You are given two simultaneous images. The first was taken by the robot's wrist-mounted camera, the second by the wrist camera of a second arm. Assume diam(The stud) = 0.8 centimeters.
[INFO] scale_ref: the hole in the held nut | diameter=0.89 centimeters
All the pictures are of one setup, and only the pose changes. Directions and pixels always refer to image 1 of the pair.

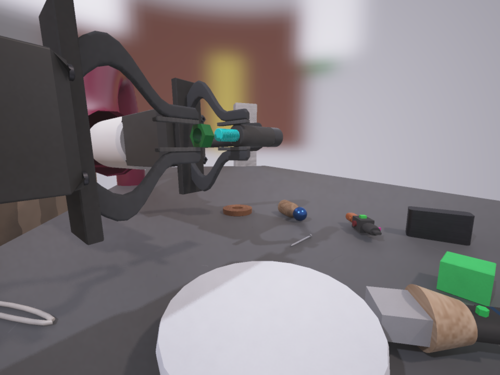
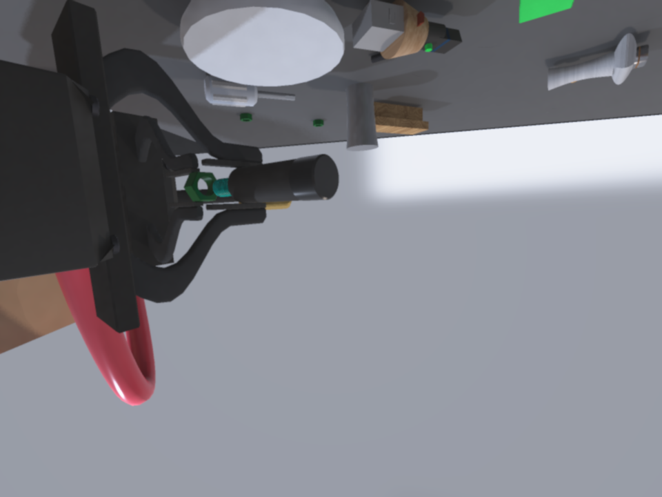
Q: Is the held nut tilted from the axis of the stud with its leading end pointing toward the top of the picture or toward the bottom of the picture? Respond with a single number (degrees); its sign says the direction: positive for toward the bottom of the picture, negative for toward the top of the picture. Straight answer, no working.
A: 1
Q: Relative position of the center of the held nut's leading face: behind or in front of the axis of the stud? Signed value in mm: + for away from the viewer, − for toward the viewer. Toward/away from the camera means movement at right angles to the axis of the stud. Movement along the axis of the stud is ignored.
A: 2
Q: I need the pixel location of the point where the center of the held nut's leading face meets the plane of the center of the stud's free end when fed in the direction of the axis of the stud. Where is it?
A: (216, 136)
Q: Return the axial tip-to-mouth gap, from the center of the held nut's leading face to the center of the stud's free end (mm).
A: 7

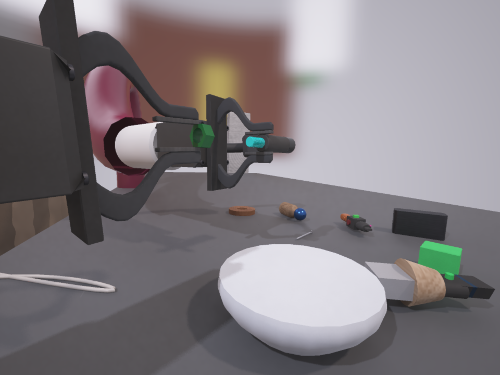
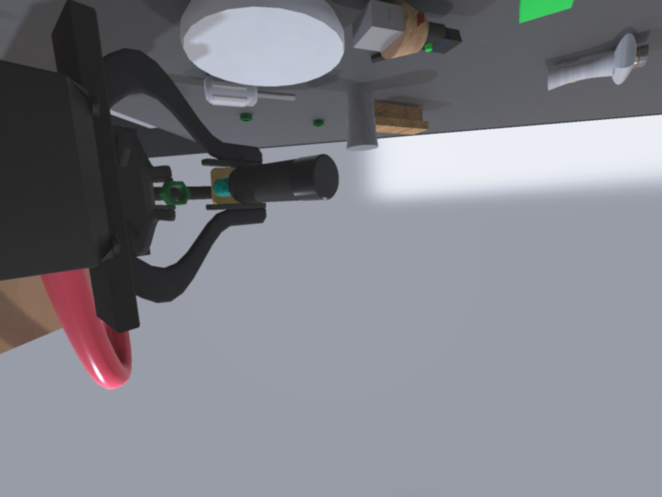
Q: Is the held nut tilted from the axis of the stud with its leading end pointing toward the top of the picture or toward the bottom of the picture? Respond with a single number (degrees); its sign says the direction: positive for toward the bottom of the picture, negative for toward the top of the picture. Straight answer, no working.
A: 3
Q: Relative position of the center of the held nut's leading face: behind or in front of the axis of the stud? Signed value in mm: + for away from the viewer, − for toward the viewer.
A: -5
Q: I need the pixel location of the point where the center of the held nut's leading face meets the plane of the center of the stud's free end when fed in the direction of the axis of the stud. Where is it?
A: (255, 141)
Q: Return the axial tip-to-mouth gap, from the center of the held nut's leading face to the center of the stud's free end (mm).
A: 47
